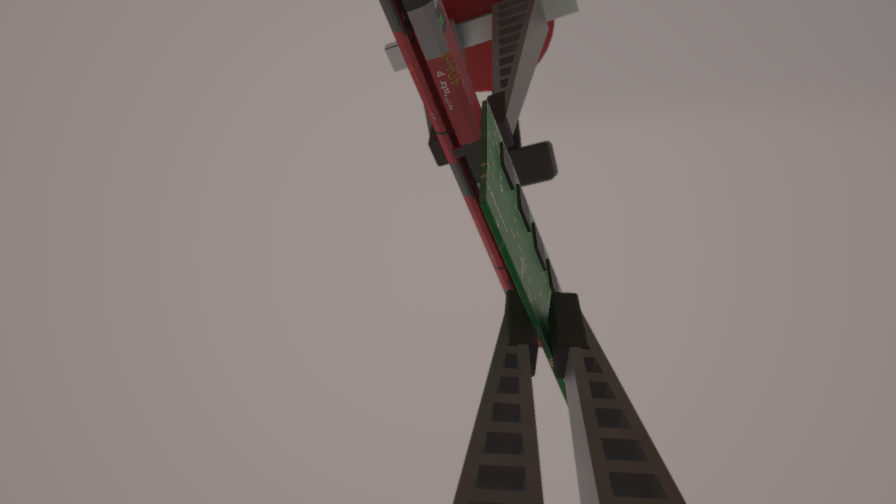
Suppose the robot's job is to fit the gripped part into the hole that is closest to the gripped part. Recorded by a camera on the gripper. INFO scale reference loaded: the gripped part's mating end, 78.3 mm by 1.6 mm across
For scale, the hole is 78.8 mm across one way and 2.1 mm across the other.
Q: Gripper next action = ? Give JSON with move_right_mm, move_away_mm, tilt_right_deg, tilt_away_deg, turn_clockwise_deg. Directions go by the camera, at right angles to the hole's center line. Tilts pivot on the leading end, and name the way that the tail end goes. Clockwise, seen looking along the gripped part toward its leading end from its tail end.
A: {"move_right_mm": -10.0, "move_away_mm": 21.5, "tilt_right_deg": -1, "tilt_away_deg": 9, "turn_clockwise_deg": 3}

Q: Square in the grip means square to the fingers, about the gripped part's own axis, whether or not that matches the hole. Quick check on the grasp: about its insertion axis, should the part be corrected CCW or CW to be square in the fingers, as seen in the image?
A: CW

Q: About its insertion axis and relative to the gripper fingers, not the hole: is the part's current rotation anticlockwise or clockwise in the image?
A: anticlockwise
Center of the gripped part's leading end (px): (528, 211)
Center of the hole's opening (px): (498, 248)
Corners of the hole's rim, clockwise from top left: (459, 161), (465, 160), (530, 319), (525, 320)
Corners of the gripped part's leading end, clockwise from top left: (484, 106), (489, 104), (565, 299), (561, 300)
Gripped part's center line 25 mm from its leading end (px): (532, 252)
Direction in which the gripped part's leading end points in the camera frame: [0.05, -0.53, 0.85]
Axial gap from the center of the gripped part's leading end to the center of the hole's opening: 7.1 mm
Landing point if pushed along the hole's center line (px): (527, 198)
